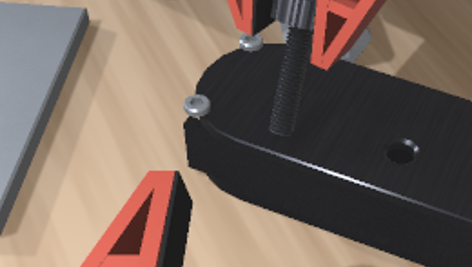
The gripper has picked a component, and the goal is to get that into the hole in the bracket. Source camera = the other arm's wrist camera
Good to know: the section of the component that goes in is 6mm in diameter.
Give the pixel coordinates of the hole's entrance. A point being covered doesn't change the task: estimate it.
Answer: (401,151)
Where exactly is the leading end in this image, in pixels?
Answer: (281,131)
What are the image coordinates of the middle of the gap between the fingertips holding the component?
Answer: (293,39)
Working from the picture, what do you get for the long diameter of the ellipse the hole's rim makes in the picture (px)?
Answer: 30 px
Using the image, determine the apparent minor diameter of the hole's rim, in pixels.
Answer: 21 px
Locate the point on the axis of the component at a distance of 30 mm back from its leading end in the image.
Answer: (306,3)
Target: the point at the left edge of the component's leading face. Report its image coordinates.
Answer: (268,128)
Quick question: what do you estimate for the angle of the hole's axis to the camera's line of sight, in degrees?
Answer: 45°
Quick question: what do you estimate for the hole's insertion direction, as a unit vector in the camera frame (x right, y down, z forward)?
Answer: [-0.11, 0.69, 0.71]
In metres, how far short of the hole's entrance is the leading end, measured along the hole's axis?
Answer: 0.0015 m
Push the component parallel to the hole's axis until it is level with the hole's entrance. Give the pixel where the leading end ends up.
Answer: (281,136)
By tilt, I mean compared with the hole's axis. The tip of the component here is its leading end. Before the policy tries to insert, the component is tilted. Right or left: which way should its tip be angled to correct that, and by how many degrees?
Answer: Right, 7 degrees
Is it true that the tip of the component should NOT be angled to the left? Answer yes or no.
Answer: yes
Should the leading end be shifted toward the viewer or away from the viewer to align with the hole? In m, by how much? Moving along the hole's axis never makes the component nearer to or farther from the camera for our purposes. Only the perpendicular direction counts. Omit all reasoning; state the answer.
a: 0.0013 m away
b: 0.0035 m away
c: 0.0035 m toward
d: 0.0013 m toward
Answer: d
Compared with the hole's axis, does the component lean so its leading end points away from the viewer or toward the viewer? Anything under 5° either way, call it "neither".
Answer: Toward
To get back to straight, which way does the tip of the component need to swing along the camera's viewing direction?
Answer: Away from the camera
